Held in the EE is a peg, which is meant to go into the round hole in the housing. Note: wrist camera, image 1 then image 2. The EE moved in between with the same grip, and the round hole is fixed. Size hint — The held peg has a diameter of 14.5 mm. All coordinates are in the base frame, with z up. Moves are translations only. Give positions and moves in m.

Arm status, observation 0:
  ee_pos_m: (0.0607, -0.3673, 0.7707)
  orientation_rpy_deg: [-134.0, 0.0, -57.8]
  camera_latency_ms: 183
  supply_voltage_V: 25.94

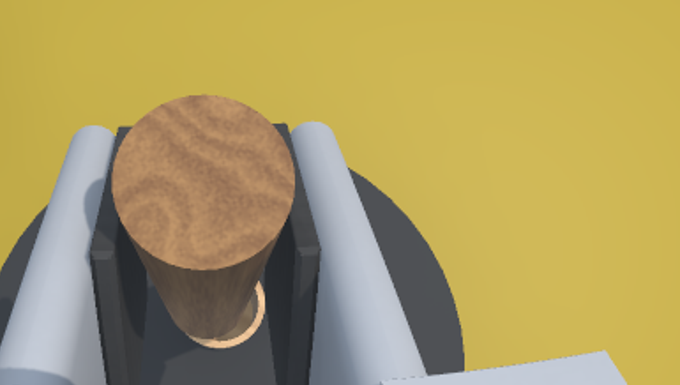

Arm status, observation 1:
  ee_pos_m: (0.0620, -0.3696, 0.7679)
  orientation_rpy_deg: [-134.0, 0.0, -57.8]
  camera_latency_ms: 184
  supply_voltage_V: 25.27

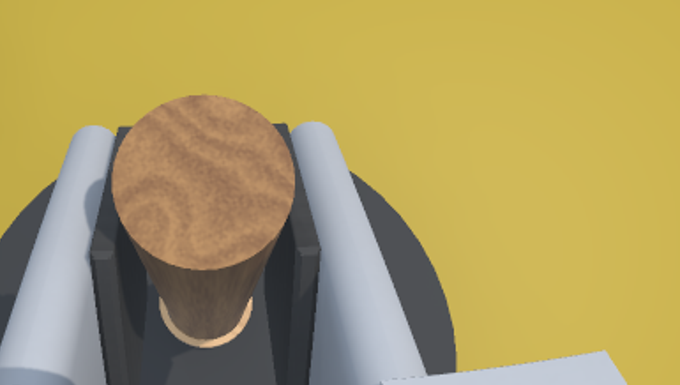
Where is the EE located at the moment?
(0.0620, -0.3696, 0.7679)
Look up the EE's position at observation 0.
(0.0607, -0.3673, 0.7707)
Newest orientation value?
[-134.0, 0.0, -57.8]
